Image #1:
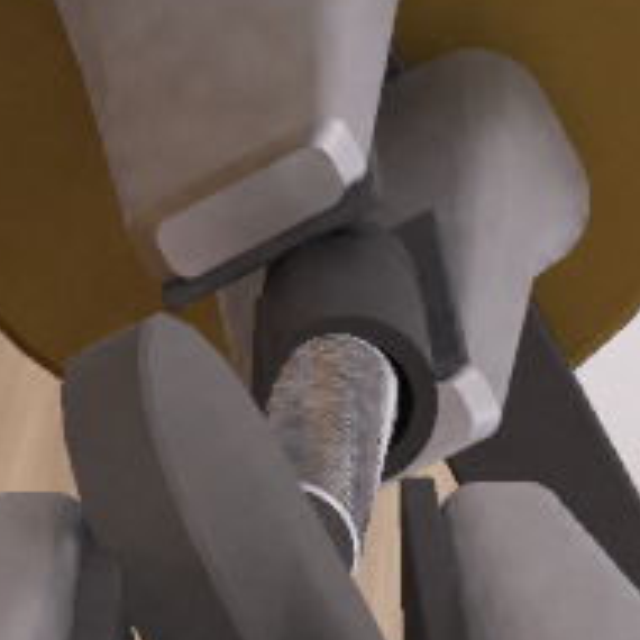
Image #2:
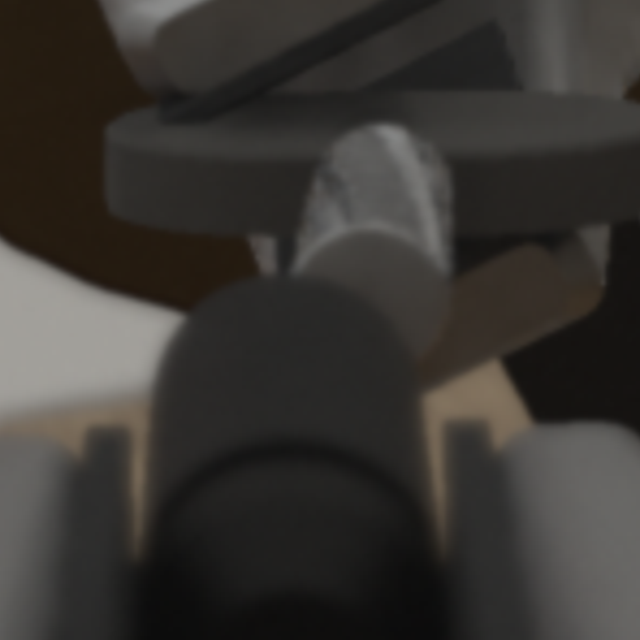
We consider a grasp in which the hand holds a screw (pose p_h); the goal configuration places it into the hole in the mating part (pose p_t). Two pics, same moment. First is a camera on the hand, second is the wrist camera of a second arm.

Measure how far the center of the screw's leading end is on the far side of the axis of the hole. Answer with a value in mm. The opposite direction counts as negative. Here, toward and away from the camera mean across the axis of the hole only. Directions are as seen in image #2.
-1
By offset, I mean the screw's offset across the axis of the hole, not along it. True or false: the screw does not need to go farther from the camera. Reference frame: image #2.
False
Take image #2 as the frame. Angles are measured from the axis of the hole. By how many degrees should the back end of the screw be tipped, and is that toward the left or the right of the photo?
3°, toward the left.
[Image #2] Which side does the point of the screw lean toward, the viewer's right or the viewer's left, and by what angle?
The viewer's left, 3°
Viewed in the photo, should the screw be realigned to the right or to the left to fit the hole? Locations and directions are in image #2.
Left
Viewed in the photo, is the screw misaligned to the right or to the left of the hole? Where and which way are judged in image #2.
Right
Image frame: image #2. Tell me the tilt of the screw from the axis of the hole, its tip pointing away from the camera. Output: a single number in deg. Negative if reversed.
-5
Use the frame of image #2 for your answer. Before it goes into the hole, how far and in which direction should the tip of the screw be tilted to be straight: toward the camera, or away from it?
5° away from the camera
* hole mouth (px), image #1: (348, 402)
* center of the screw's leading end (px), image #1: (338, 391)
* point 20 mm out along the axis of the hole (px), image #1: (357, 534)
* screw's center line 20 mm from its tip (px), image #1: (295, 527)
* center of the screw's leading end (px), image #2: (368, 302)
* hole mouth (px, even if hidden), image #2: (285, 403)
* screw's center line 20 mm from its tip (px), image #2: (380, 204)
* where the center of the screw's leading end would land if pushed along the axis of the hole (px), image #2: (375, 376)
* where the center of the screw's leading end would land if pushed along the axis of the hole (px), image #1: (335, 343)
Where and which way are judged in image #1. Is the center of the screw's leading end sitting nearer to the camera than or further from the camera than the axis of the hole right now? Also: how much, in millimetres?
nearer, 3 mm
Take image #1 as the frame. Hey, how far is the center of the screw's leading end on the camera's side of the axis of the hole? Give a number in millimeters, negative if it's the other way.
+3
